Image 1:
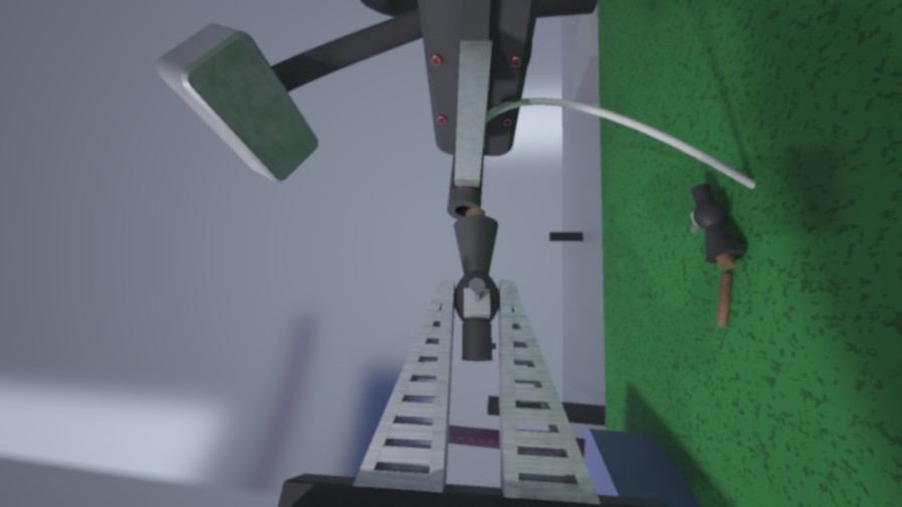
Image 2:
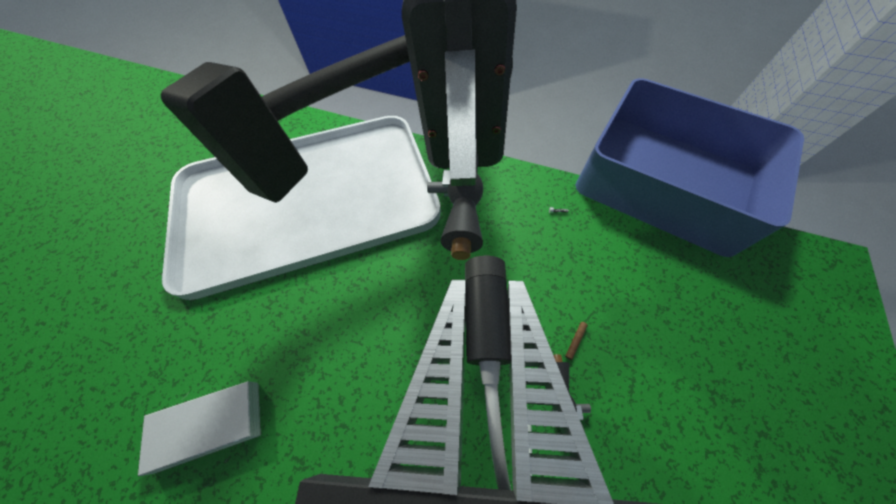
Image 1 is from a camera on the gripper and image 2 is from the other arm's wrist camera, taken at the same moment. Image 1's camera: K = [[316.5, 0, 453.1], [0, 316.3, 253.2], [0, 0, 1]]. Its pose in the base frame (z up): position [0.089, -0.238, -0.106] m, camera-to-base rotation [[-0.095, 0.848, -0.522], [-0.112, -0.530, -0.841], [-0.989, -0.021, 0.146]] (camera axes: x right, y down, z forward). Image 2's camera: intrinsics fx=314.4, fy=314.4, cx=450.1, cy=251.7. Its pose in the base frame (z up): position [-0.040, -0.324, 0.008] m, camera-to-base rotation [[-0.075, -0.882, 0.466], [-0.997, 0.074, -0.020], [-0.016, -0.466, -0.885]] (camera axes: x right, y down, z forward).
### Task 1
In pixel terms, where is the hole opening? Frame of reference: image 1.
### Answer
(463, 211)
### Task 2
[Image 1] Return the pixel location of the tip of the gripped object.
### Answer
(475, 212)
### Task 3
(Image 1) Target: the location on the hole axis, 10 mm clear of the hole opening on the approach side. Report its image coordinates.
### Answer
(462, 231)
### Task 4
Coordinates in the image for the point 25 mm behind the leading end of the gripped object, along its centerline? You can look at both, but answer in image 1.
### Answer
(476, 275)
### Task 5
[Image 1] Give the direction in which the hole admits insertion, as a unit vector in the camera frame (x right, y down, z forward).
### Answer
[0.09, -0.89, 0.45]
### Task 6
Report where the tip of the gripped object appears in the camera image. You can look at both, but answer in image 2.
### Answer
(460, 255)
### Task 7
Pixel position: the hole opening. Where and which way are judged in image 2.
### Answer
(485, 264)
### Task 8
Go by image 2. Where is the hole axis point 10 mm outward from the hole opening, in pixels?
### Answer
(483, 239)
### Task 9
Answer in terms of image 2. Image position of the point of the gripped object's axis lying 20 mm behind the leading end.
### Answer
(463, 213)
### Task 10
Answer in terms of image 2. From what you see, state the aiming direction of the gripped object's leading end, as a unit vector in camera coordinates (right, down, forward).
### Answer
[-0.08, 0.85, -0.51]
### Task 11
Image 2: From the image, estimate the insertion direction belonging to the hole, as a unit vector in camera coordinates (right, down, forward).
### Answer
[-0.01, 0.88, -0.47]
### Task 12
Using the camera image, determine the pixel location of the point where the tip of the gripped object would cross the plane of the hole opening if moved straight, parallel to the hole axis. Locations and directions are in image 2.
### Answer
(460, 271)
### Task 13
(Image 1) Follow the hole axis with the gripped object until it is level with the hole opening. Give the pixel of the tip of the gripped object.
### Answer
(476, 198)
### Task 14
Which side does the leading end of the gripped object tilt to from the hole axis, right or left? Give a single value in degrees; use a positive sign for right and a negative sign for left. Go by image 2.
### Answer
-3.7
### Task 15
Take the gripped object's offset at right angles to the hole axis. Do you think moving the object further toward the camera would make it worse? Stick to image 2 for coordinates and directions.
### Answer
No
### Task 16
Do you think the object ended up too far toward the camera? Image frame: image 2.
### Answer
No
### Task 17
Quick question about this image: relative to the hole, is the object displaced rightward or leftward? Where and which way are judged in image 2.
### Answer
It's displaced leftward.
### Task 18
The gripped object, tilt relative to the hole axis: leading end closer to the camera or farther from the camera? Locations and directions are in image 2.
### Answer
closer
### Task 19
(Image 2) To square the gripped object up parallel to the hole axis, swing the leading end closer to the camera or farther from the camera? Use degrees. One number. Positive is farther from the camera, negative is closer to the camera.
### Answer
3.5
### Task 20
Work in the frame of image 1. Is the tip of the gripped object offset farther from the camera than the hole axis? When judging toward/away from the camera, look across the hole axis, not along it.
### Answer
no
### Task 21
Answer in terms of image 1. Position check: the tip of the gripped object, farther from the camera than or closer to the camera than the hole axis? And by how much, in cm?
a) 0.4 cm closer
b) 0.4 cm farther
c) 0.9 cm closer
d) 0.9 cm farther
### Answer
c
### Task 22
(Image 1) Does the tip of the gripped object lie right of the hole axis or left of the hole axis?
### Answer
right
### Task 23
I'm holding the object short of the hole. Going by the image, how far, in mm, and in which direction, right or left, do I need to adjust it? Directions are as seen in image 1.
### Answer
5 mm, left
